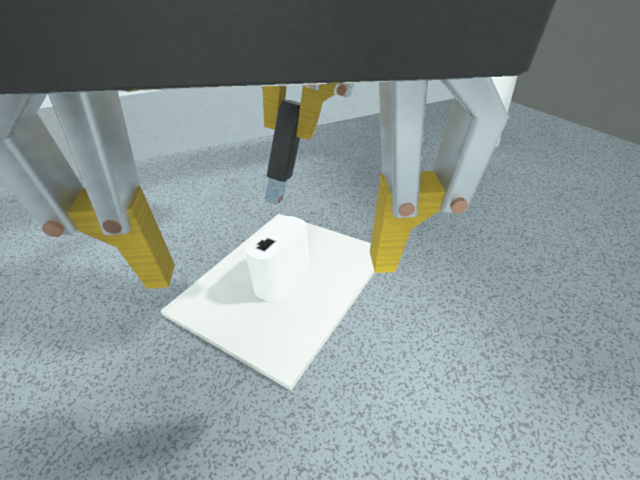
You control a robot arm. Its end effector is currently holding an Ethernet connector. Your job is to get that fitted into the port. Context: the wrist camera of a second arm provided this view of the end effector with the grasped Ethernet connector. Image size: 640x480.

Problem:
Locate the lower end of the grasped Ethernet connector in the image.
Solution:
[274, 200]
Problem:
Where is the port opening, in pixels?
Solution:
[266, 244]
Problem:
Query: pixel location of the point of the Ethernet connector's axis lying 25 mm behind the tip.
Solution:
[282, 160]
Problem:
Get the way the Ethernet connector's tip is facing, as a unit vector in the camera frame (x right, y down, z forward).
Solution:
[-0.23, 0.87, 0.43]
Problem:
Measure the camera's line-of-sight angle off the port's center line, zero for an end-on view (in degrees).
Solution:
52
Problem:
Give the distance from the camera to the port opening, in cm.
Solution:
23.5 cm
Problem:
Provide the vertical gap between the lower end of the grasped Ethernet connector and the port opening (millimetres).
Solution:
33.1
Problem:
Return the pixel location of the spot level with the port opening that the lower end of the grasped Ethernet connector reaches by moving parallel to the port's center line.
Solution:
[281, 244]
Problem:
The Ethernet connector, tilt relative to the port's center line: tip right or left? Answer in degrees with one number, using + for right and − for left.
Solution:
-18
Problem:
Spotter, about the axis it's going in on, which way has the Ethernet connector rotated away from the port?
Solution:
Counterclockwise
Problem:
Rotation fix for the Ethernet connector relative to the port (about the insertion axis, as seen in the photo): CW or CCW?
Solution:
CW
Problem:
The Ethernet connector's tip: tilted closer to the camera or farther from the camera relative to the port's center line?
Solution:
closer
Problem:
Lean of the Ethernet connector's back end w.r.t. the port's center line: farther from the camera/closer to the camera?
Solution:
farther
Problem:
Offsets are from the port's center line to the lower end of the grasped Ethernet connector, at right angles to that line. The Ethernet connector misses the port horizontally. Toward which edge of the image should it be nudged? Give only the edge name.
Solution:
left
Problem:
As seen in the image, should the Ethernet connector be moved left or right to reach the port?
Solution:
Left
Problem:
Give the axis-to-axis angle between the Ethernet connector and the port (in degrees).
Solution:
20
